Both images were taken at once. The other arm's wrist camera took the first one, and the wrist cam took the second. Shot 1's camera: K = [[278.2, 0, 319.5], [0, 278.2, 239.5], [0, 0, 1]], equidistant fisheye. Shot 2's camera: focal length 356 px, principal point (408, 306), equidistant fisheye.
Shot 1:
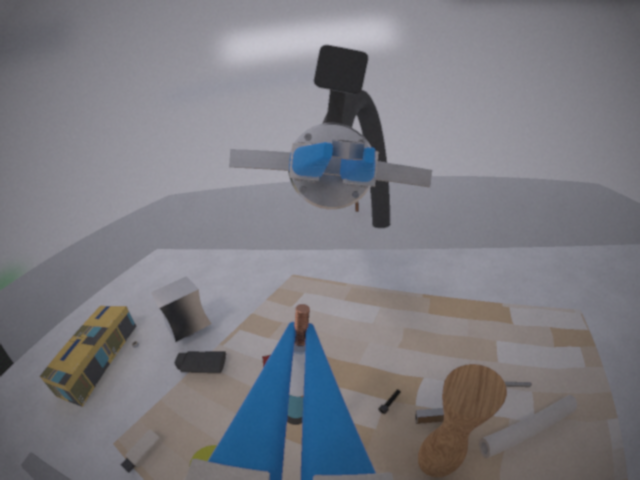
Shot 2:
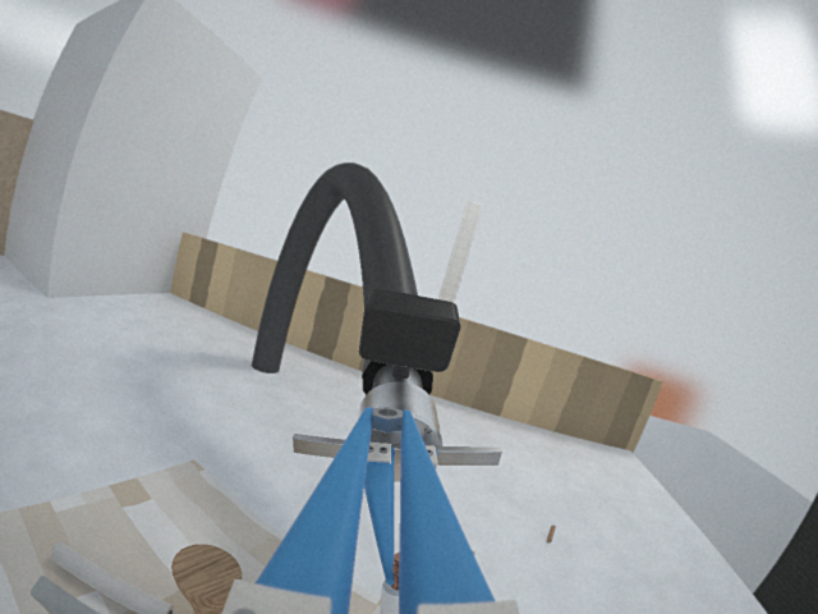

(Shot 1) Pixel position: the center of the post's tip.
(302, 308)
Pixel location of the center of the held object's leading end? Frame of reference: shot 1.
(346, 157)
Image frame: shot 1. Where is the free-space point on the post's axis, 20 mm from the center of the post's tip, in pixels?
(306, 265)
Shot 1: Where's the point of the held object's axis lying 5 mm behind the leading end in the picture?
(348, 141)
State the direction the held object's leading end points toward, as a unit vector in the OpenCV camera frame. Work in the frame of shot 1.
[-0.09, 0.90, 0.42]
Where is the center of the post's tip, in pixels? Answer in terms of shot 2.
(401, 556)
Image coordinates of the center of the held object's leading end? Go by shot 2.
(386, 426)
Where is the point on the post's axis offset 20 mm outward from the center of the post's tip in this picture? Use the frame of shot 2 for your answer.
(405, 520)
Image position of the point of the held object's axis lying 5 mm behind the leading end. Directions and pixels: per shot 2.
(387, 412)
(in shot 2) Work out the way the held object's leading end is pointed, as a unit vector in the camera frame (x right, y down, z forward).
[-0.09, 0.99, 0.08]
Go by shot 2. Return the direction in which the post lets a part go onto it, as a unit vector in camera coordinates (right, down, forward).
[-0.09, 0.99, 0.08]
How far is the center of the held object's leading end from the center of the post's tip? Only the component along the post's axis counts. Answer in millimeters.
59.8 mm
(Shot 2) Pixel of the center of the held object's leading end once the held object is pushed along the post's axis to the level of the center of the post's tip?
(377, 555)
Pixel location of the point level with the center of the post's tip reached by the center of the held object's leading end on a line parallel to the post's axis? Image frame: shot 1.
(326, 309)
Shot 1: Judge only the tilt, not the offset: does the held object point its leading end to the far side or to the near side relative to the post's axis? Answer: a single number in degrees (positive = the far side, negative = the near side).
0
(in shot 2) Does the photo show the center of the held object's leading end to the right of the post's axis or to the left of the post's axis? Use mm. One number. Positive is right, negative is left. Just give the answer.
-9.6
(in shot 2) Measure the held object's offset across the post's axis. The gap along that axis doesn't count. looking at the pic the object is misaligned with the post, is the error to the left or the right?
to the left
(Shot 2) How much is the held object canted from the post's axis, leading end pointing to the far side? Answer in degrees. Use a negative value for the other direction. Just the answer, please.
0
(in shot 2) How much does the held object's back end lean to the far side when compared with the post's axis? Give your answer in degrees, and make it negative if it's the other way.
0
